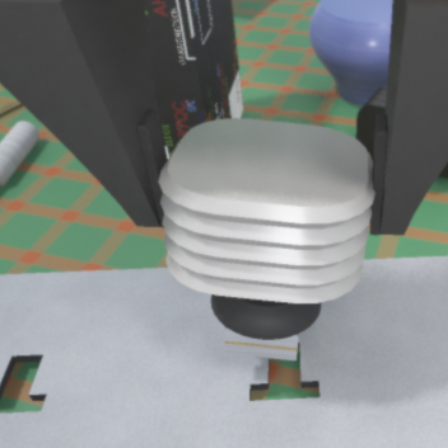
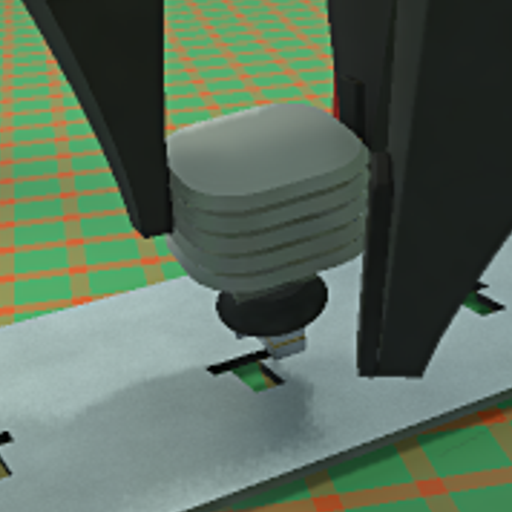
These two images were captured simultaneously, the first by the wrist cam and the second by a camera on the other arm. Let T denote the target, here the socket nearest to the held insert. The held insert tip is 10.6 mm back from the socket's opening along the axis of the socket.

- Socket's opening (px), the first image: (284, 370)
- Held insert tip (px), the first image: (265, 333)
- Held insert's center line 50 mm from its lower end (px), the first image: (272, 167)
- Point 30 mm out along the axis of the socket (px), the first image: (278, 295)
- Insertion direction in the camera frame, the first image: [0.01, 0.73, 0.68]
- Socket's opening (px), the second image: (253, 372)
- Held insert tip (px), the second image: (275, 338)
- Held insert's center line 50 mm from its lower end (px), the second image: (259, 156)
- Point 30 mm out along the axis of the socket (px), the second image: (247, 265)
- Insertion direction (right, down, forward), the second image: [0.05, 0.84, 0.53]
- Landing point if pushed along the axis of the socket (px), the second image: (277, 374)
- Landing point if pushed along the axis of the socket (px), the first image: (267, 357)
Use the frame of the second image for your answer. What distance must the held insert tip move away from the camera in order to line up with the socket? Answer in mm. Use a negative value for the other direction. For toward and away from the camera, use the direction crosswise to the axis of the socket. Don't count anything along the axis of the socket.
1.6
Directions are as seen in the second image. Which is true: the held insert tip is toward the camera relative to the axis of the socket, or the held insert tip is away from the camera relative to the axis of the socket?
Toward
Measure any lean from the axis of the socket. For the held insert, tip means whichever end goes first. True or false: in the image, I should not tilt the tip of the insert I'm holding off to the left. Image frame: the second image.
False
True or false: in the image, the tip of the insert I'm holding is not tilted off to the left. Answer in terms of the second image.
True
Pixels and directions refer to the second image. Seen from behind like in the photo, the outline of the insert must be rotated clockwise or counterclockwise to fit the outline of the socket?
counterclockwise
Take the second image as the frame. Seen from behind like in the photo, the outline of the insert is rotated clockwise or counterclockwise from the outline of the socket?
clockwise
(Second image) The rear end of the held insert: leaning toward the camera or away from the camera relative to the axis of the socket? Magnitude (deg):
Toward, 8°
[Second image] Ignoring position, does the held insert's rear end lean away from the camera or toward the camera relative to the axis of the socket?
Toward
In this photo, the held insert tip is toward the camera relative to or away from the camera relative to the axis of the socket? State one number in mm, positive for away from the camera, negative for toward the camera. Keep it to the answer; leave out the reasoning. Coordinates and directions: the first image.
4.7
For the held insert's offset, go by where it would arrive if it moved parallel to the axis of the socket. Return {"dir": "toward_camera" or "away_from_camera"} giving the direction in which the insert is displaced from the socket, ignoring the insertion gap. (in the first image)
{"dir": "away_from_camera"}
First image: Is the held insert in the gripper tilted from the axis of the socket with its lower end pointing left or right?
Left
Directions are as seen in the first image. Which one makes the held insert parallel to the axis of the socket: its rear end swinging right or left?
Left
